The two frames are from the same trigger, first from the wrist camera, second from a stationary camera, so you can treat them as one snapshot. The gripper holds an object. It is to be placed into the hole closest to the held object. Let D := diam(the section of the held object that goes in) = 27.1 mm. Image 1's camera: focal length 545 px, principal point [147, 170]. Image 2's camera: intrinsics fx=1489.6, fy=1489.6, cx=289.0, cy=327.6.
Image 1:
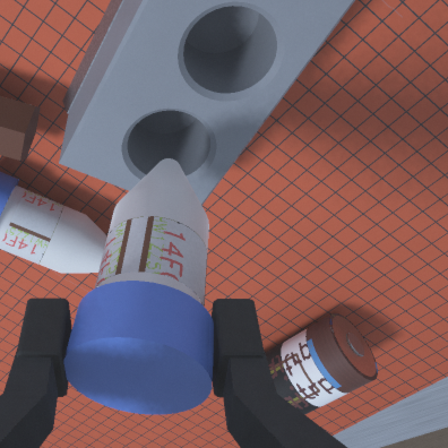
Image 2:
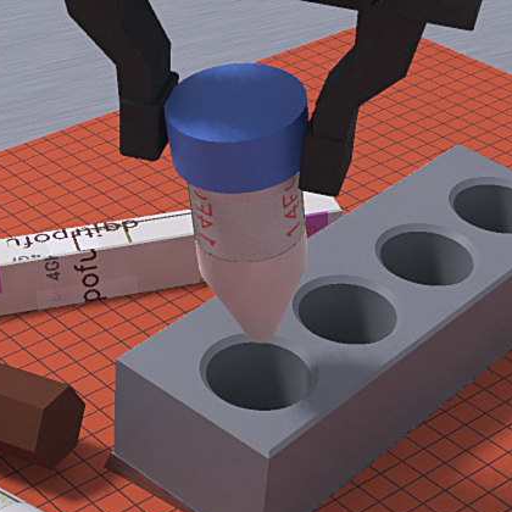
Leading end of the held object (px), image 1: [169, 166]
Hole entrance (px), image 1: [169, 149]
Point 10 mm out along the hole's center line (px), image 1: [170, 167]
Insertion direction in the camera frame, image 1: [-0.02, -0.60, 0.80]
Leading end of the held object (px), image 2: [261, 334]
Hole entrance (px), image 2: [259, 370]
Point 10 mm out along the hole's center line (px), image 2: [262, 340]
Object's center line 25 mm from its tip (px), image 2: [253, 258]
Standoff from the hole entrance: 11.2 mm
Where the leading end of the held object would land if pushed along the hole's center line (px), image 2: [258, 367]
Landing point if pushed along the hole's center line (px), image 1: [167, 146]
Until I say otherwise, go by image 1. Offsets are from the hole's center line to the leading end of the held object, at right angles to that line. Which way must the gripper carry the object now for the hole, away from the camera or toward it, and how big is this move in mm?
Away from the camera, 1.2 mm.
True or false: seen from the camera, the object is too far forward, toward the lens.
True
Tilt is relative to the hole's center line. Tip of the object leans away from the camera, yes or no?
No
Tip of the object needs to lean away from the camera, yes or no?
Yes
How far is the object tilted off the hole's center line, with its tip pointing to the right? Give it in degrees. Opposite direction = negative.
+9
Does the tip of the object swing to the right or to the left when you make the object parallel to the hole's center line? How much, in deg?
9° left
